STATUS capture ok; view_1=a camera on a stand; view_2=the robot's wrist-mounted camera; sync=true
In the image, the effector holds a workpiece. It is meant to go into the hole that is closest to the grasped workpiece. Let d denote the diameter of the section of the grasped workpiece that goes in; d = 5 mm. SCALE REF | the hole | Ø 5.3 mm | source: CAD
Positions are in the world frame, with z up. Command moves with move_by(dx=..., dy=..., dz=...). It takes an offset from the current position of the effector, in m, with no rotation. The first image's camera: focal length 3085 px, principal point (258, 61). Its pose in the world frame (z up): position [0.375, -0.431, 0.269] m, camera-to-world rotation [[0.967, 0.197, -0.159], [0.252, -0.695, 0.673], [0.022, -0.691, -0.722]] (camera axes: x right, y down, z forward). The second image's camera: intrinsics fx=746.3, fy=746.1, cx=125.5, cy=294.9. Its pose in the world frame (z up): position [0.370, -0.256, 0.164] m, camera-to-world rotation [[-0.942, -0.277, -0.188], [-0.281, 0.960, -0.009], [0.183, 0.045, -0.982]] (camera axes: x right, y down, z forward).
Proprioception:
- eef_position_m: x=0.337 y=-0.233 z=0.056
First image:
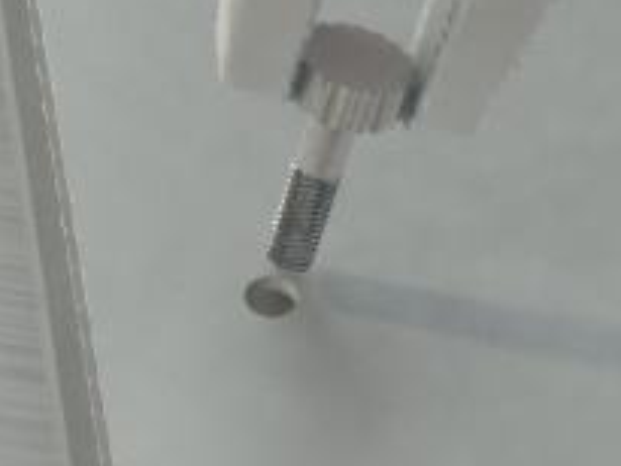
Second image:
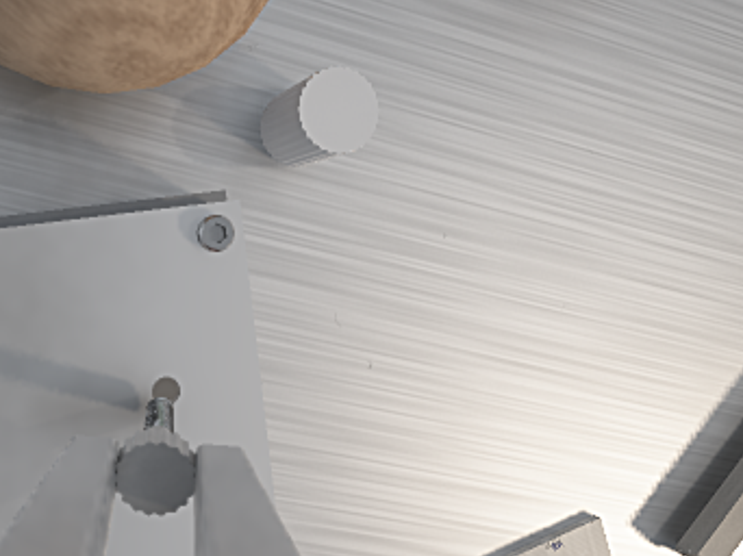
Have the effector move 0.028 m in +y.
move_by(dx=0.000, dy=0.028, dz=0.000)
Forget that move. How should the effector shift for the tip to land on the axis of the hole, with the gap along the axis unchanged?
move_by(dx=-0.001, dy=-0.003, dz=0.000)
